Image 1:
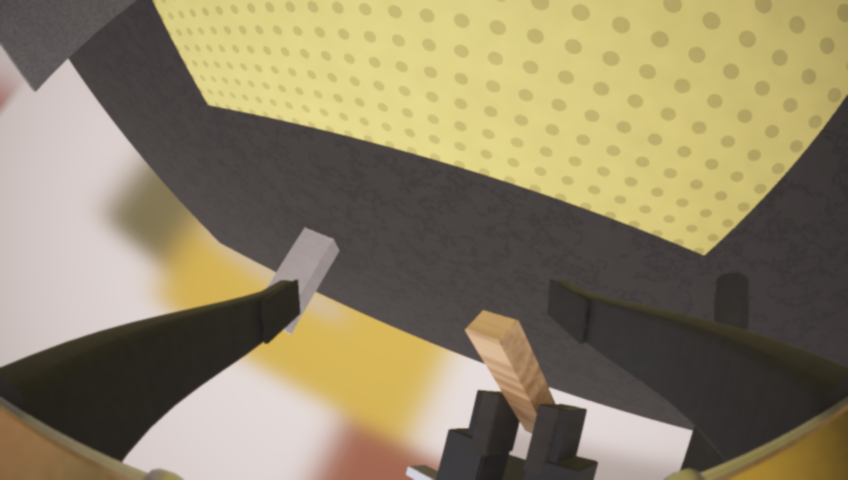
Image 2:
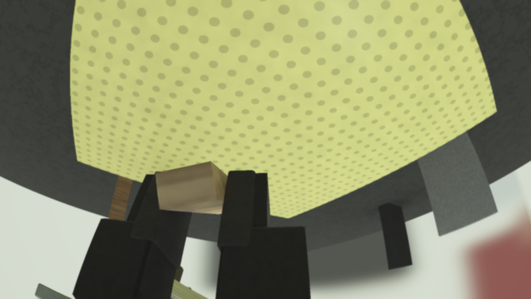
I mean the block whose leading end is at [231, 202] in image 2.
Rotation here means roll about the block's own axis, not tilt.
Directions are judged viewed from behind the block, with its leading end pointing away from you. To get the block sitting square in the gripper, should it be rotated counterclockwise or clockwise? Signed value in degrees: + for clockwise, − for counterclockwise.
11

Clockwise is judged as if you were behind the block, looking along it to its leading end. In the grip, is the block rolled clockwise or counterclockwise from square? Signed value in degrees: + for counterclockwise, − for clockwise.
11

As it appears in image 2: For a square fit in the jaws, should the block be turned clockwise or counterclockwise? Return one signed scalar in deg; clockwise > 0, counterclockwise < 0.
11
